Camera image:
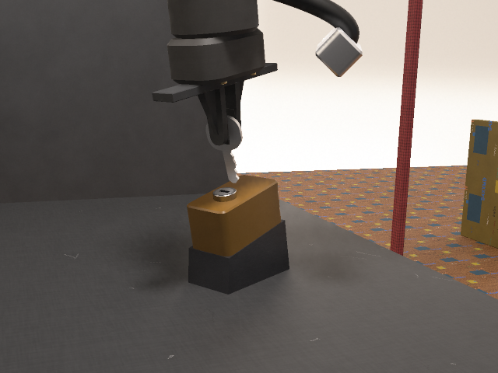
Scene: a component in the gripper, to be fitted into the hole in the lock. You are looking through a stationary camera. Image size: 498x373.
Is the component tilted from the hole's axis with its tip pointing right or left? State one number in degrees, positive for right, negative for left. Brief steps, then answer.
Tip at [234, 182]
30 mm back along its center line: [227, 146]
If it were straight, that would be at [230, 145]
The difference has a component of 3.5 px left
At about 1.33 px/mm, that's 3.5 / 1.33 = 2.6 mm
Its back end leans asin(2.6 / 30) = 5° that way, so its tip points right
=> 5
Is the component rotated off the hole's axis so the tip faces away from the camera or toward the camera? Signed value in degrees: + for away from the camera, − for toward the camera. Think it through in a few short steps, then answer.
If it were straight, the component would be seen about 70° from end-on
It's seen about 65° from end-on
Its back end leans 70 - 65 = 5° toward the camera, so its tip points away from the camera
=> 5
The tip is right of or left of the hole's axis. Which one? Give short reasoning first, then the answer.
Tip at [234, 182], hole at [224, 191]
Gap along the axis ≈ 3.6 mm
Pushed straight in, it lands at [235, 186]
Its miss has a component of 11.5 px right
Scale that way ≈ 1.3 px/mm
Offset = 11.5 / 1.3 = 8.8 mm
=> Right
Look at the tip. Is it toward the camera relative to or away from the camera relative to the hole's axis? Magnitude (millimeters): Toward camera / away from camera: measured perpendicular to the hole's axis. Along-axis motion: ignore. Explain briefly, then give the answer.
Tip at [234, 182], hole at [224, 191]
Gap along the axis ≈ 3.6 mm
Pushed straight in, it lands at [235, 186]
Its miss has a component of 3.5 px away from the camera
Scale that way ≈ 0.45 px/mm
Offset = 3.5 / 0.45 = 7.8 mm
=> Away, 7.8 mm
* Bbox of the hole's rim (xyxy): [218, 189, 230, 192]
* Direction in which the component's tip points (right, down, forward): [0.18, 0.88, 0.43]
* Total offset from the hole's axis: 11.7 mm
